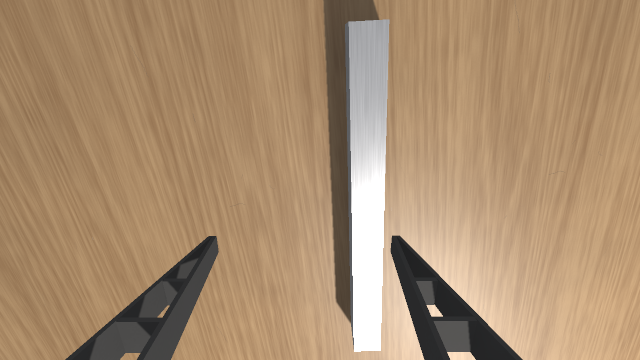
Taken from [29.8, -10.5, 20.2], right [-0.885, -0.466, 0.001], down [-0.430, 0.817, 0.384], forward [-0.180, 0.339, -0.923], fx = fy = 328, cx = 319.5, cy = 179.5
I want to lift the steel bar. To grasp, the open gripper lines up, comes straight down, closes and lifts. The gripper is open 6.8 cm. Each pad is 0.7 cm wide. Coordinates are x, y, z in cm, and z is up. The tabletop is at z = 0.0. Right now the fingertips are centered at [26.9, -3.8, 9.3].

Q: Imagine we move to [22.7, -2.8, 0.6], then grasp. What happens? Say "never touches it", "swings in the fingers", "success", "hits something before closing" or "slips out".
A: success

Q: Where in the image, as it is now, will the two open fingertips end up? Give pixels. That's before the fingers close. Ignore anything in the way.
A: [309, 207] and [411, 207]

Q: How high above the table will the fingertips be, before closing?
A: 0.6 cm
